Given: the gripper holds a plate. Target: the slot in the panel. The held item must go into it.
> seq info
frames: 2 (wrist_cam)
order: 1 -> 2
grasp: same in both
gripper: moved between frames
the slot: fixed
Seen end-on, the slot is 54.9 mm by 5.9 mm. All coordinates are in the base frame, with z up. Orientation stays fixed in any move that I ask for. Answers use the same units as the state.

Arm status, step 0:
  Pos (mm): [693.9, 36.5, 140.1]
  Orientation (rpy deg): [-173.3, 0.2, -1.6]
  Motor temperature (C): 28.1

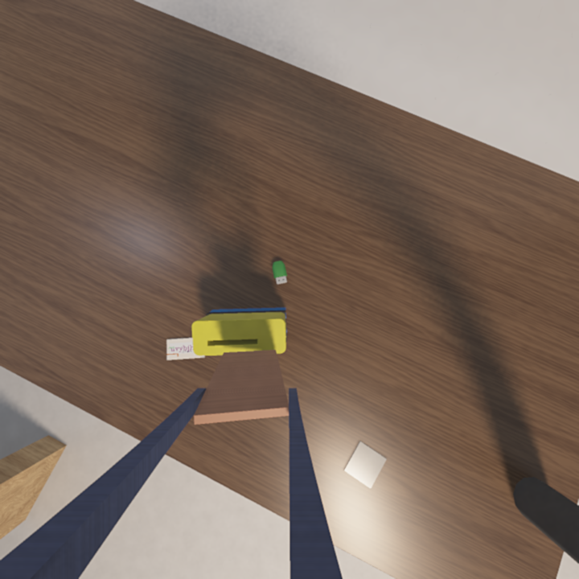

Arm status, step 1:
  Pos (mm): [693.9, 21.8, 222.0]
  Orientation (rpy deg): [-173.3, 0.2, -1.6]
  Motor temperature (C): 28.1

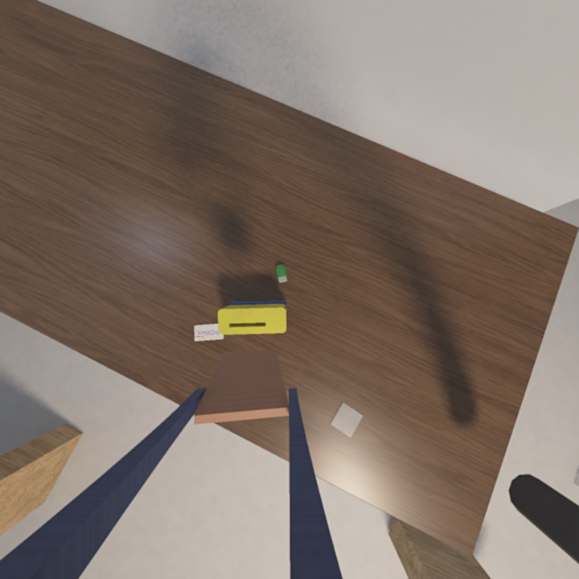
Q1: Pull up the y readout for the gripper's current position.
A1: 21.8

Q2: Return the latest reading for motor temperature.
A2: 28.1 C
